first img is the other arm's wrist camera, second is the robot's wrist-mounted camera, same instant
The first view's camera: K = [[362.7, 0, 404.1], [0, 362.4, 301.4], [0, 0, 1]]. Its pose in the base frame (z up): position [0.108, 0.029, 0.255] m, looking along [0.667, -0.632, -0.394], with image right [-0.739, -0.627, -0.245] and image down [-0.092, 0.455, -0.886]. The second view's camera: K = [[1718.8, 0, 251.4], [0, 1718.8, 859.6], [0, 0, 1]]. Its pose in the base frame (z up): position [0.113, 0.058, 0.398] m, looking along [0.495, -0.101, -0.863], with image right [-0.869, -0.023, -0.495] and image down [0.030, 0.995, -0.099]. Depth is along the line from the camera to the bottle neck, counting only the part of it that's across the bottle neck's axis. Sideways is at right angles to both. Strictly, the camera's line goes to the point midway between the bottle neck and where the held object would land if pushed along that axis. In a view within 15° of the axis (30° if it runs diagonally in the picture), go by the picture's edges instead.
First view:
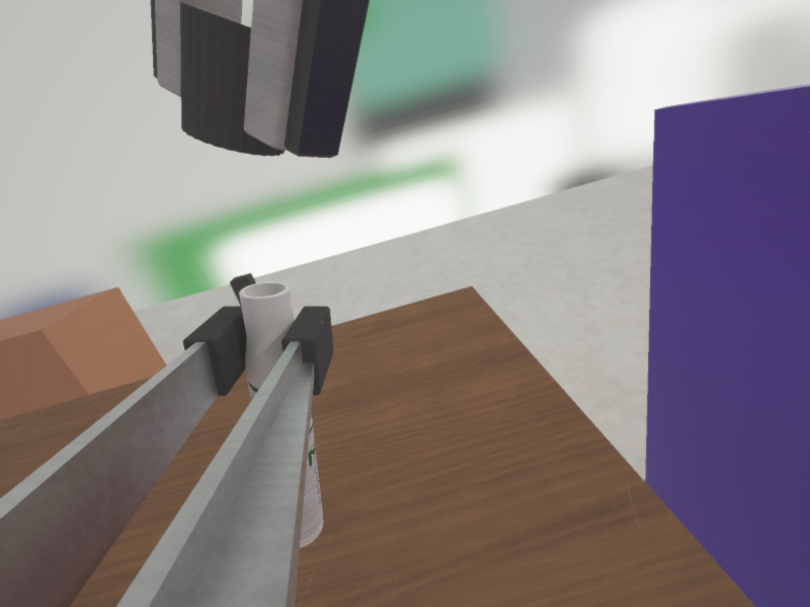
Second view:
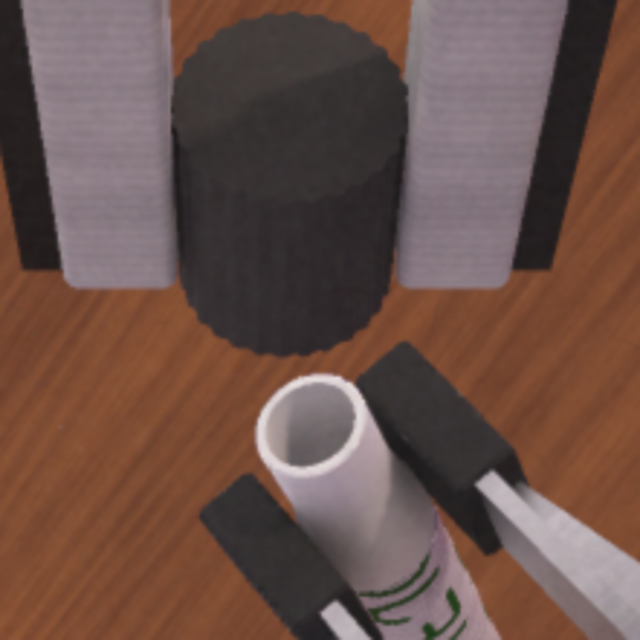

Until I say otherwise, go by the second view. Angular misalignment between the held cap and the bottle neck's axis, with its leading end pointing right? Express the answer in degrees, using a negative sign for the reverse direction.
-18
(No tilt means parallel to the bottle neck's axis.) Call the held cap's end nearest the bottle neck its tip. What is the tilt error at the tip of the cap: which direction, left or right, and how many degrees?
Left, 18°
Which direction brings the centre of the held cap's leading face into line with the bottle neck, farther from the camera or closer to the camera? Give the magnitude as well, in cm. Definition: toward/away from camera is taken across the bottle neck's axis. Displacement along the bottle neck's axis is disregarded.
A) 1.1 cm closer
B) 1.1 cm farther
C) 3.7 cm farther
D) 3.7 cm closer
B
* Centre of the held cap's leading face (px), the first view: (236, 139)
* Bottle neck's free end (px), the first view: (264, 289)
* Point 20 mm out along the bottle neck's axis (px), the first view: (254, 216)
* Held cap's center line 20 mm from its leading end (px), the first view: (243, 25)
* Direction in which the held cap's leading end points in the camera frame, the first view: [-0.30, 0.82, 0.50]
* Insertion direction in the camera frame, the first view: [0.00, 0.93, 0.38]
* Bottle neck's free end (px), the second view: (309, 424)
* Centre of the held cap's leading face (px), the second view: (285, 268)
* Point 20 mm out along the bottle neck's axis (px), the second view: (252, 326)
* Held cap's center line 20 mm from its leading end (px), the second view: (290, 106)
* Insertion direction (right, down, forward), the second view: [0.33, 0.29, 0.90]
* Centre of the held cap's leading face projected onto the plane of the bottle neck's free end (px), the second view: (390, 469)
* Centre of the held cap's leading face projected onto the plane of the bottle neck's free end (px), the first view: (261, 305)
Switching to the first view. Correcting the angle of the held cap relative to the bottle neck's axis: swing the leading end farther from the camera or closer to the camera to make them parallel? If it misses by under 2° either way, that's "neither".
Closer
